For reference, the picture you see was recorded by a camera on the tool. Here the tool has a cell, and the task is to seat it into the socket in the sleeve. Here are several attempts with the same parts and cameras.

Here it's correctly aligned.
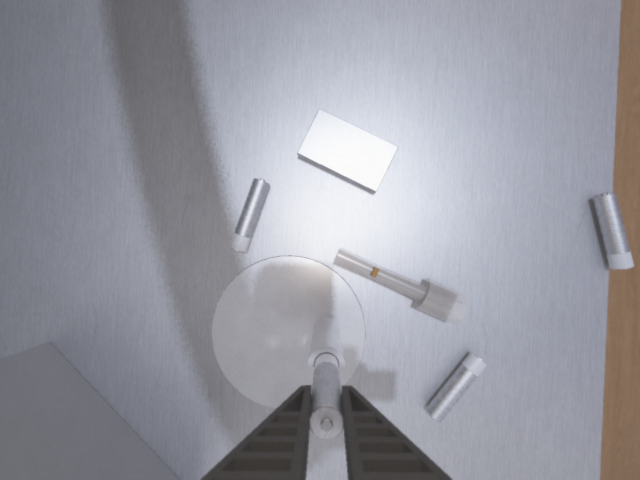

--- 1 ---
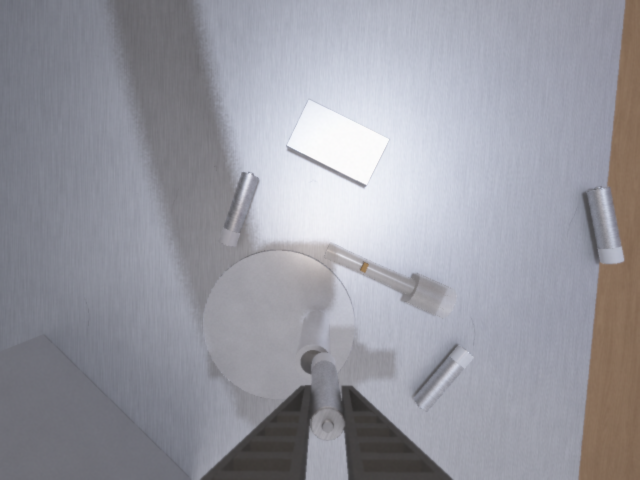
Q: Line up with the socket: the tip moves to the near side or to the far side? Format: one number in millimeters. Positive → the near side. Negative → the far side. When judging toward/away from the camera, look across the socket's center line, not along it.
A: -0.7

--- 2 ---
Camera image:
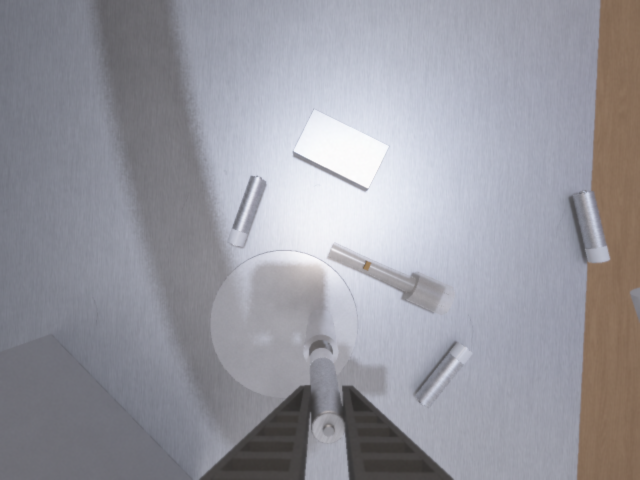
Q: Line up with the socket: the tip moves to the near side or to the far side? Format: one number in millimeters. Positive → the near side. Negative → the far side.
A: -0.1

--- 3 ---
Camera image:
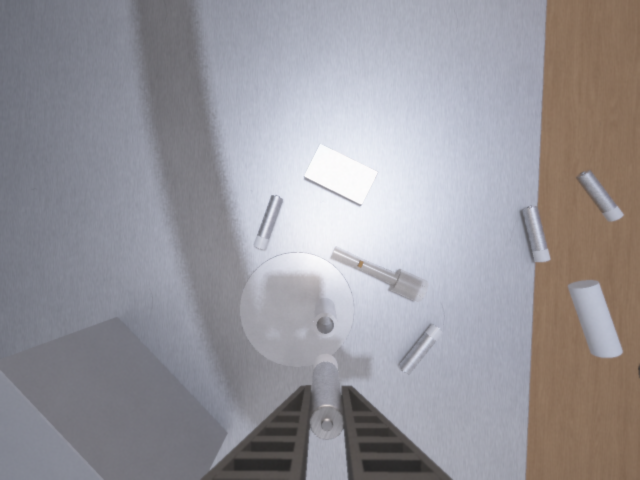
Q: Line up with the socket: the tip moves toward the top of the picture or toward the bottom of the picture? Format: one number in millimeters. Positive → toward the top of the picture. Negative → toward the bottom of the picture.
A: -0.1
